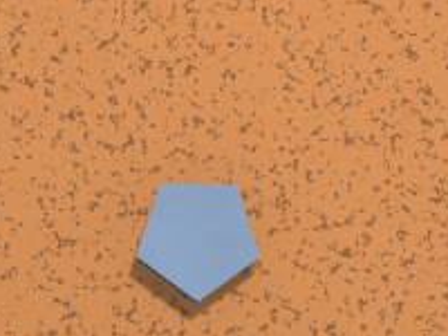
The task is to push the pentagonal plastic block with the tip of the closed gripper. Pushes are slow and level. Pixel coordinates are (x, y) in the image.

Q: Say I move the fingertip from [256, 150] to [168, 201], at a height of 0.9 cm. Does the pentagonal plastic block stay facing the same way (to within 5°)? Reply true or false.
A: false
